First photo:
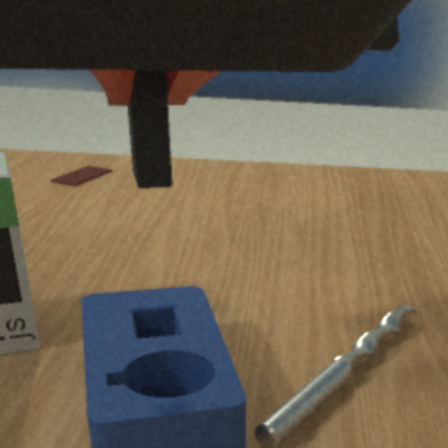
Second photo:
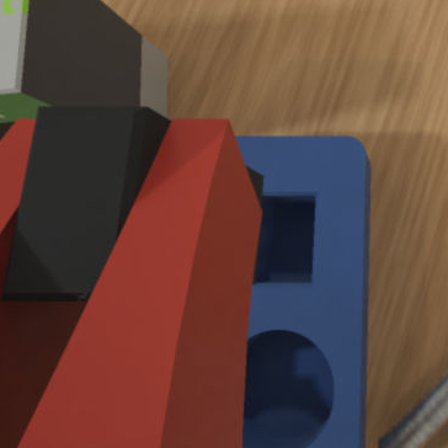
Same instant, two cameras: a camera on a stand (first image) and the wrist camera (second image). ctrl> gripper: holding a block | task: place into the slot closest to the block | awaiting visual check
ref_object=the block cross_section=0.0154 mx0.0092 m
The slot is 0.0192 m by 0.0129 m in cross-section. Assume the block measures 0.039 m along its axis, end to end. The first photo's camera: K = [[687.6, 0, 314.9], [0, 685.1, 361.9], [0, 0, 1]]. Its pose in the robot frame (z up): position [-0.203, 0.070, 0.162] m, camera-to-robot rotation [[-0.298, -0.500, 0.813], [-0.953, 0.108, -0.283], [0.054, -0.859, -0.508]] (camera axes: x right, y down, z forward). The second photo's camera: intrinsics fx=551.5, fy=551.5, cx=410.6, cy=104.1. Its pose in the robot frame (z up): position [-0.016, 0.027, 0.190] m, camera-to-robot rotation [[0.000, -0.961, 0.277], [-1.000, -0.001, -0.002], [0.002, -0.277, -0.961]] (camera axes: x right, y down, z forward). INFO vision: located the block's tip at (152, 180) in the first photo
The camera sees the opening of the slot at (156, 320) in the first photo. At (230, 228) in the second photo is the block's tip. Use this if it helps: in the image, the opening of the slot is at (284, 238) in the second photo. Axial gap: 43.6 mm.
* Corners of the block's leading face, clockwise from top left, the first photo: (135, 174), (163, 173), (169, 187), (140, 188)
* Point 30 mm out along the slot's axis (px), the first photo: (149, 227)
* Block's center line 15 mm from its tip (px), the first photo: (148, 124)
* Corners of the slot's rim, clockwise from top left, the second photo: (258, 195), (315, 195), (311, 283), (252, 283)
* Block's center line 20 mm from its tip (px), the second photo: (174, 218)
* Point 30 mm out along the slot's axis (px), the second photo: (246, 230)
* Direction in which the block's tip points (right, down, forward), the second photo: [0.00, 0.28, 0.96]
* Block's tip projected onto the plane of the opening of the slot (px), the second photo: (291, 240)
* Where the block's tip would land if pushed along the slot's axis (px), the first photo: (161, 321)
